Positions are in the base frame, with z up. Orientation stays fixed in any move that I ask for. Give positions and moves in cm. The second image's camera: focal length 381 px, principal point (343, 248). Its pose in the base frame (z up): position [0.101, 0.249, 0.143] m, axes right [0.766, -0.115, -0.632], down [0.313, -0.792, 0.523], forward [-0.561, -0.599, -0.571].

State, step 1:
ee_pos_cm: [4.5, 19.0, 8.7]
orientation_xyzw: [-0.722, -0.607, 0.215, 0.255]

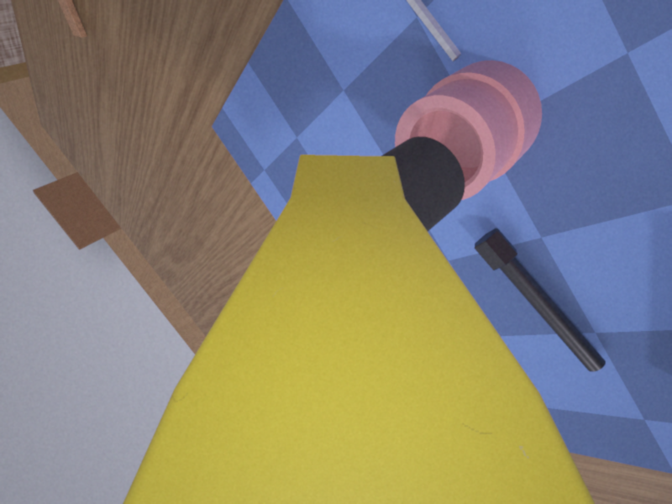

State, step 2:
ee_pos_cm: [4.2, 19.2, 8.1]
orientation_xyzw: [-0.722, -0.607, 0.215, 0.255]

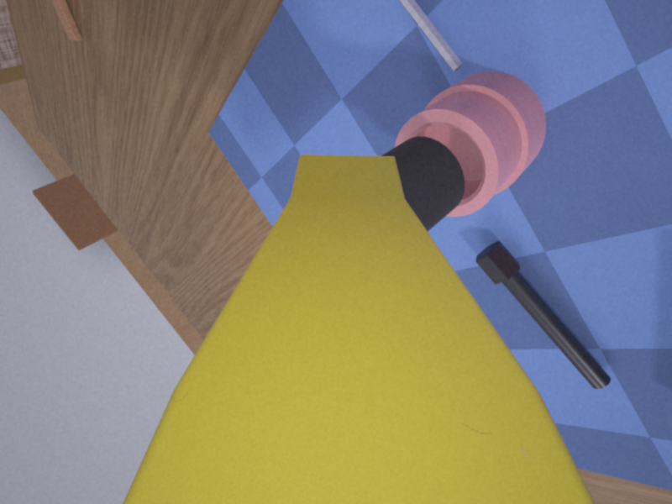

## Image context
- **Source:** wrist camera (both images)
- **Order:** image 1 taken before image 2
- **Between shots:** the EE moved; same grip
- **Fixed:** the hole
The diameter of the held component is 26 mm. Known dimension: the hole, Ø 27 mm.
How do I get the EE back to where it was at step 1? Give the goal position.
[4.5, 19.0, 8.7]
